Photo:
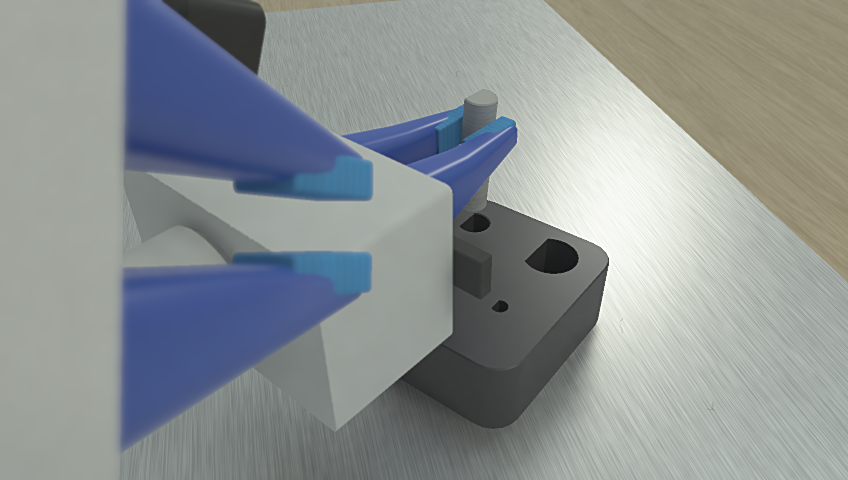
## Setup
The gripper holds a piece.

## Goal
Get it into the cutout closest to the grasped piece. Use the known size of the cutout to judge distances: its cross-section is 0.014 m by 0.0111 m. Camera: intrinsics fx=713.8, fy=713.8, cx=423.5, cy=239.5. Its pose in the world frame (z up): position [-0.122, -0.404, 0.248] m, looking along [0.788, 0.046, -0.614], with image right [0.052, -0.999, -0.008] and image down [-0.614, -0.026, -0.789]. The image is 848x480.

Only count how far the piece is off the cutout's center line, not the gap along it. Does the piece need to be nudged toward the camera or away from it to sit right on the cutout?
Away from it
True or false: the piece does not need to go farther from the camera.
False
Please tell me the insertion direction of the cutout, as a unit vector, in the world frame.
[0.00, 0.00, -1.00]
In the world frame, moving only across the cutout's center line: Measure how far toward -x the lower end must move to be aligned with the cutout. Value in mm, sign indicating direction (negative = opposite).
-2
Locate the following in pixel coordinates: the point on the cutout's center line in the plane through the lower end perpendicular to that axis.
[475, 200]
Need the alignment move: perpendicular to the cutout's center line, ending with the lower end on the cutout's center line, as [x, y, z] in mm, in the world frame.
[2.4, -1.9, 0.0]
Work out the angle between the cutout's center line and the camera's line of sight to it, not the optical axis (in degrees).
53.6°
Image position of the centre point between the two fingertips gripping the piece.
[489, 124]
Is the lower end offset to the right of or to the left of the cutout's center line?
Left
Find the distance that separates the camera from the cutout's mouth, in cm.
32.4 cm
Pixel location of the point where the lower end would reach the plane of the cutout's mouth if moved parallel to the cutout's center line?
[469, 225]
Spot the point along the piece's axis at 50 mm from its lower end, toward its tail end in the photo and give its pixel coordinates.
[480, 102]
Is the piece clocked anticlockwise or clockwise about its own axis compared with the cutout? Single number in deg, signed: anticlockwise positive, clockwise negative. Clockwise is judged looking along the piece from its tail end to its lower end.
-3.9
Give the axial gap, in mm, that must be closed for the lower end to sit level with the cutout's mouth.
12 mm
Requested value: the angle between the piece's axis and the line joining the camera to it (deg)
53.6°
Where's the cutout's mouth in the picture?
[474, 222]
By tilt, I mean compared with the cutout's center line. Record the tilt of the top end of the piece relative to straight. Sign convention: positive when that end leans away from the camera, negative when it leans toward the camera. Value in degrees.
-1.6°
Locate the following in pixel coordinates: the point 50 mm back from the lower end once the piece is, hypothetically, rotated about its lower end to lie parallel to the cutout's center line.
[474, 100]
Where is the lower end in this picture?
[470, 203]
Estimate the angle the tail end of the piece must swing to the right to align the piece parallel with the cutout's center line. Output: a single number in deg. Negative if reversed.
-2.6
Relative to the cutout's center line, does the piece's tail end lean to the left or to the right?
Right
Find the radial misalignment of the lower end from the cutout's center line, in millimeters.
3 mm
